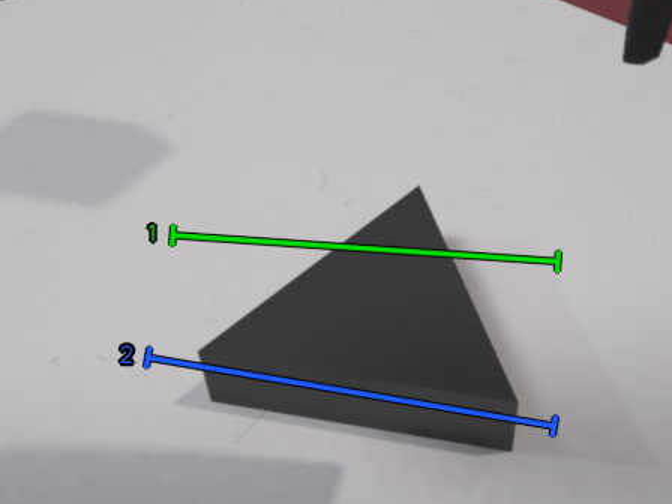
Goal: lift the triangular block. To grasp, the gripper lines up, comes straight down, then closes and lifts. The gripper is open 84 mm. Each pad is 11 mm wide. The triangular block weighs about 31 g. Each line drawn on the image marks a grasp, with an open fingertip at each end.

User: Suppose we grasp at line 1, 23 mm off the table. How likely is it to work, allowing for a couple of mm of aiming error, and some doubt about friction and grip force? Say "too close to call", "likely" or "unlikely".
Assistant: unlikely
